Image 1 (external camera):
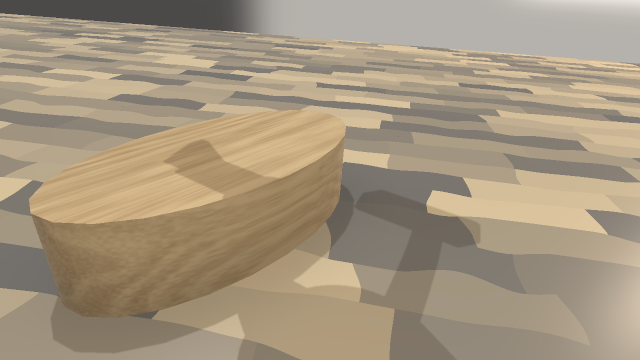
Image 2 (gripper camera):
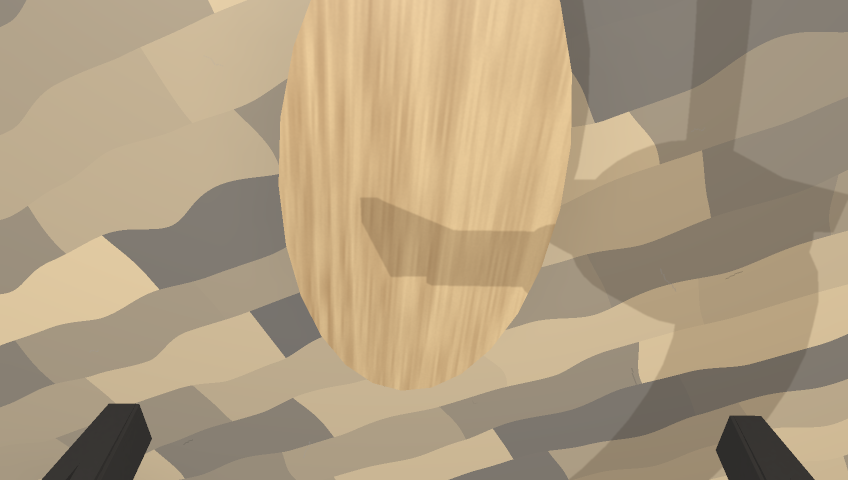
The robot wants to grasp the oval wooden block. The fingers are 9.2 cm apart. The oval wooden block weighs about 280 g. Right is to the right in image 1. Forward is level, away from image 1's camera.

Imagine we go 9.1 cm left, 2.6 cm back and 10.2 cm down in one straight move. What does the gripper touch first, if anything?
The oval wooden block
